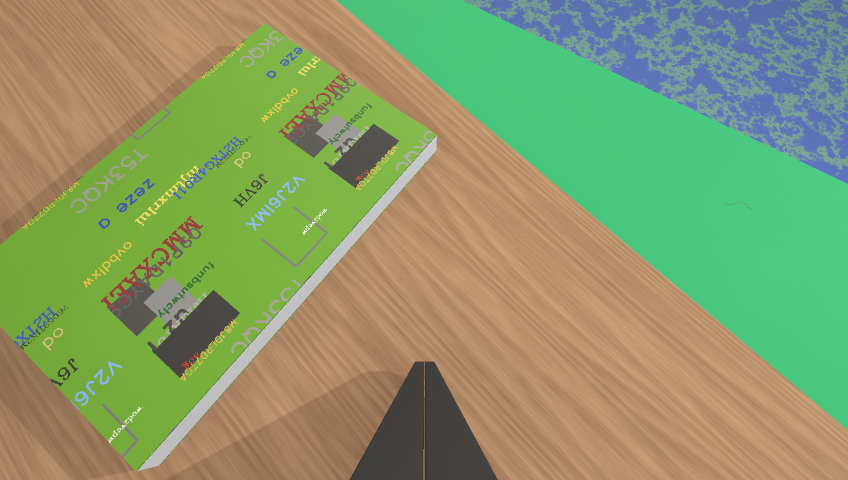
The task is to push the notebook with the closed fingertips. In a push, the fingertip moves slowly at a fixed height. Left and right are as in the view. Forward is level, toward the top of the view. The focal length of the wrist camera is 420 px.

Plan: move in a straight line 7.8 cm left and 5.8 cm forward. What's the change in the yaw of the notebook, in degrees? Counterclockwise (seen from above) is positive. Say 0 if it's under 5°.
0

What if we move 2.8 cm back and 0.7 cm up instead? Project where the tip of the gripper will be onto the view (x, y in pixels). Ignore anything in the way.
(425, 470)
